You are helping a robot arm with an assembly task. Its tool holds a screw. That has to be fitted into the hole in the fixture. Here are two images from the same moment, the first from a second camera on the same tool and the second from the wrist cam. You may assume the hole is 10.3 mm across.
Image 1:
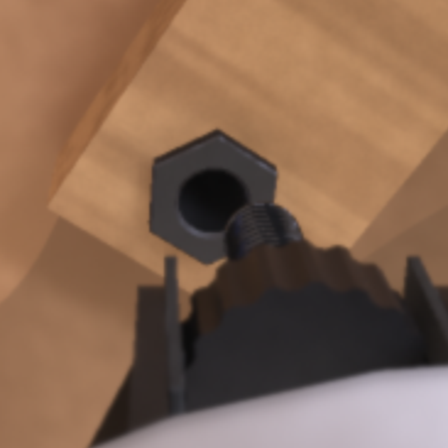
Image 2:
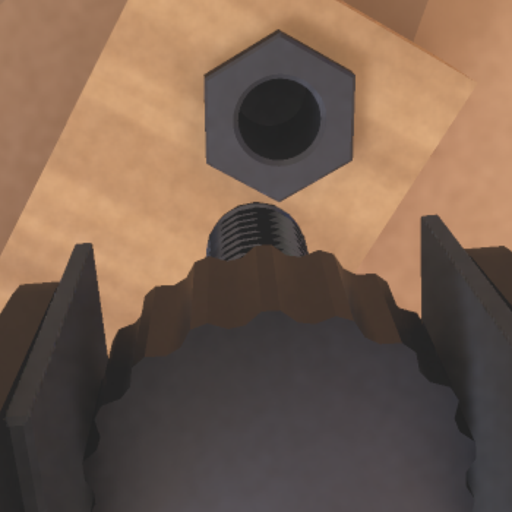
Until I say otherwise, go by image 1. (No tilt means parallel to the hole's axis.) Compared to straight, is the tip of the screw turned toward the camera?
No
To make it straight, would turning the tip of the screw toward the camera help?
Yes
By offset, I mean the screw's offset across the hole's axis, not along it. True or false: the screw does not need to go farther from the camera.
False
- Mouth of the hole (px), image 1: (212, 203)
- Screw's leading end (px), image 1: (261, 236)
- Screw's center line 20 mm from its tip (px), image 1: (281, 308)
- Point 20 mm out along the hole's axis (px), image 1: (220, 262)
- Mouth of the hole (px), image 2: (279, 121)
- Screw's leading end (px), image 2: (256, 247)
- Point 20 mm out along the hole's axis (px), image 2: (293, 163)
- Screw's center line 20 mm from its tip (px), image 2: (265, 342)
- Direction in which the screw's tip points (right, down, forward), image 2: [0.00, -0.39, 0.92]
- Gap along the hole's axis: 26 mm
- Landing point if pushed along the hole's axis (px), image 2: (246, 175)
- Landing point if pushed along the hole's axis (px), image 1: (244, 162)
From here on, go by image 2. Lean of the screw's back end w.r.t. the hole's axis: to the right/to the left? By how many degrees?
0°
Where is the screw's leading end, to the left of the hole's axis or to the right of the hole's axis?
Left
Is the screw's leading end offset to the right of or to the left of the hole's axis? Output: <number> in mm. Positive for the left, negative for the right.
4
